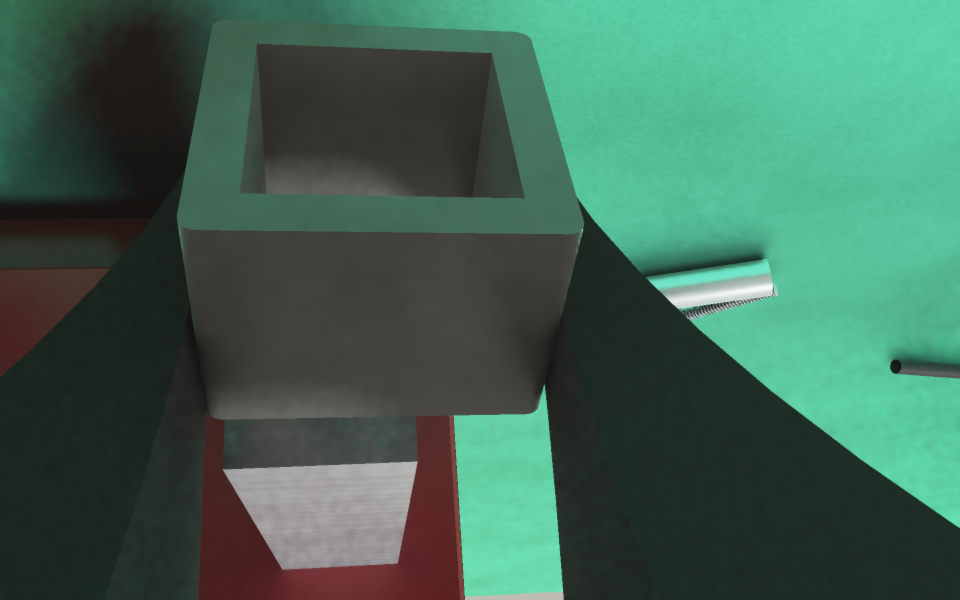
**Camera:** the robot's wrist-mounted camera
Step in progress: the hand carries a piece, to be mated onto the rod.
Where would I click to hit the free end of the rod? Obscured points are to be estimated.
(321, 374)

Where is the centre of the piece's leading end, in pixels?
(372, 300)

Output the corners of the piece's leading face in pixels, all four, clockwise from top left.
(231, 203), (500, 207), (541, 416), (204, 422)

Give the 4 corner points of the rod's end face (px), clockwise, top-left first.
(230, 292), (409, 288), (417, 461), (222, 469)

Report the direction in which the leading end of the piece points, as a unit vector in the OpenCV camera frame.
[-0.10, 0.71, 0.70]

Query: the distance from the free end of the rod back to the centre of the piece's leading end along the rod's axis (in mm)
10 mm

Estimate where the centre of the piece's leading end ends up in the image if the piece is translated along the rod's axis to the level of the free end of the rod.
(372, 344)

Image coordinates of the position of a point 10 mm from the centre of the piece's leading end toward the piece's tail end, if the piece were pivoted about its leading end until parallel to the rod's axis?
(373, 244)

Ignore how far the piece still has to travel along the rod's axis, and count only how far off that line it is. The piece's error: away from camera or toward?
Away from the camera.

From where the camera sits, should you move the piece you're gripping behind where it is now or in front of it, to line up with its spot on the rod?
In front

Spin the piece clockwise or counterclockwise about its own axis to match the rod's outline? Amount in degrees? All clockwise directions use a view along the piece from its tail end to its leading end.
0°

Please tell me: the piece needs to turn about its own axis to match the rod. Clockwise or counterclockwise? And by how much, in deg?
0°

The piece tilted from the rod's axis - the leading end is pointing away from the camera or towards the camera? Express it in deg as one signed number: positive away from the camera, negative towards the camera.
-21

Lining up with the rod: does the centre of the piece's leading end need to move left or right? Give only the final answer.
Left

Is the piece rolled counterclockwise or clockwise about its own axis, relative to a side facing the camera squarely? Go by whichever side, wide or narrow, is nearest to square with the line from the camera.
Counterclockwise
